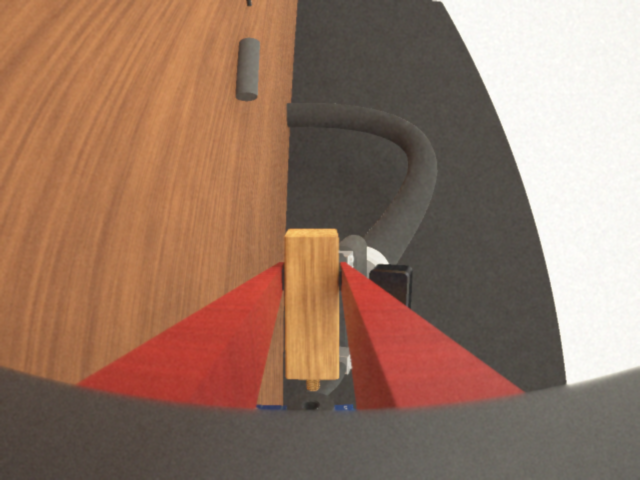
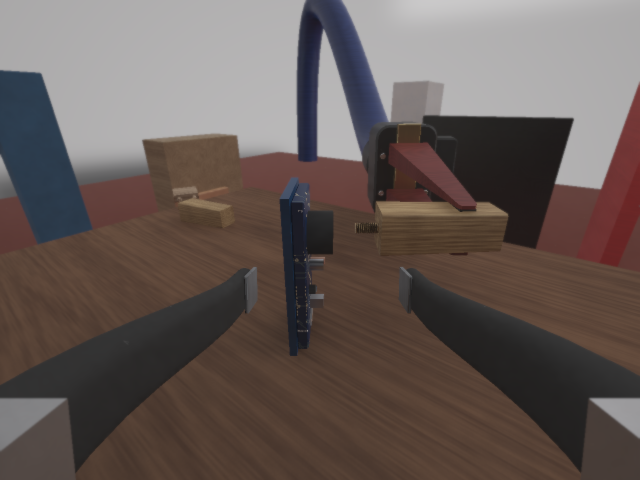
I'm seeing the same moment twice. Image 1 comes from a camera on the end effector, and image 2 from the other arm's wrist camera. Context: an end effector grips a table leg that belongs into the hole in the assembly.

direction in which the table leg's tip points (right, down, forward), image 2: [-1.00, 0.02, 0.01]
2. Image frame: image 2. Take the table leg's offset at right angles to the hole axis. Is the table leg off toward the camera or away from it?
away
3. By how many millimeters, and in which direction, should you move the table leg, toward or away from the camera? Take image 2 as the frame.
1.6 mm toward the camera
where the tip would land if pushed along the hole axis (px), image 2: (333, 228)
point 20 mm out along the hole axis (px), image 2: (371, 232)
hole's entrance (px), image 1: (310, 404)
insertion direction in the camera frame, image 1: [0.02, 0.99, 0.17]
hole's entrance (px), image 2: (333, 232)
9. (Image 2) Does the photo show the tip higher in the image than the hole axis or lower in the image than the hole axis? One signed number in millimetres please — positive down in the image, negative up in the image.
-2.3
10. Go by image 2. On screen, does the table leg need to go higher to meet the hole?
No
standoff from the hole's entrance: 11.7 mm
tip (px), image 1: (312, 387)
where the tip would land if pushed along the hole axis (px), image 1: (313, 407)
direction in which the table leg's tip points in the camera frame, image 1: [0.00, 0.98, 0.17]
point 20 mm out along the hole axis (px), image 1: (309, 370)
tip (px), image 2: (355, 228)
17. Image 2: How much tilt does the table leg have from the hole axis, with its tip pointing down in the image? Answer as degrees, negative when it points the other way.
1
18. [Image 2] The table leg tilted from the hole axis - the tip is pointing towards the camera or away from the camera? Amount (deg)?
0°
